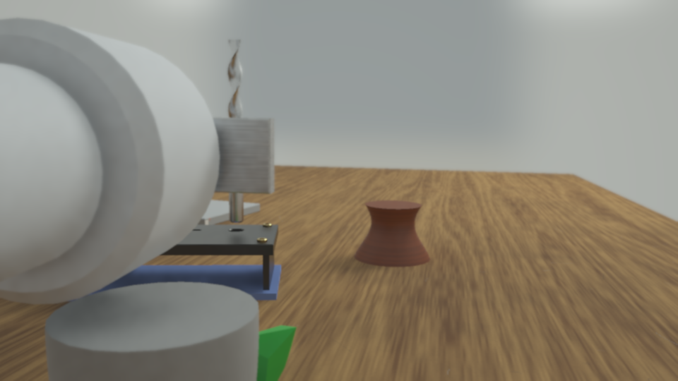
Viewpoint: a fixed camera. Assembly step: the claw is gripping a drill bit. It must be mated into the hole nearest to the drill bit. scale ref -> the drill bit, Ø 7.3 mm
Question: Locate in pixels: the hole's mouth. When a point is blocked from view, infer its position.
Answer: [236, 230]
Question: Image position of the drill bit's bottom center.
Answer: [236, 221]
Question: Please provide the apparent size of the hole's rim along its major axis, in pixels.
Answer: 15 px
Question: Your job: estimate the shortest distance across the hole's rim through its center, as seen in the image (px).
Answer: 3 px
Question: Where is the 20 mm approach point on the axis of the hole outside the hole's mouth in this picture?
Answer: [235, 190]
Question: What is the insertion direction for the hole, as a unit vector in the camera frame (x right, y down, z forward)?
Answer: [-0.01, 0.99, 0.13]
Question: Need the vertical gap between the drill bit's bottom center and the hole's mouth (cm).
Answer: 0.42 cm
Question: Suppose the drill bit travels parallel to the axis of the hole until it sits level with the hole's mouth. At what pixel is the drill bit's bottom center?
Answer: [236, 229]
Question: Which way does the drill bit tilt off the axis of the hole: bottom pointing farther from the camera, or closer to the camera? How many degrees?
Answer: 0 deg
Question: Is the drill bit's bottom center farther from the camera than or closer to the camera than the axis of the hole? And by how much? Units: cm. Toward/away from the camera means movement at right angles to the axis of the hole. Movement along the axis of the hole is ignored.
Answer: Unclear from this view: somewhere between 0.60 cm closer and 0.60 cm farther. A closer look or another angle would help.
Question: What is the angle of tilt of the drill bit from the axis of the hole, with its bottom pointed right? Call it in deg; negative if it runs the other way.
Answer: 0
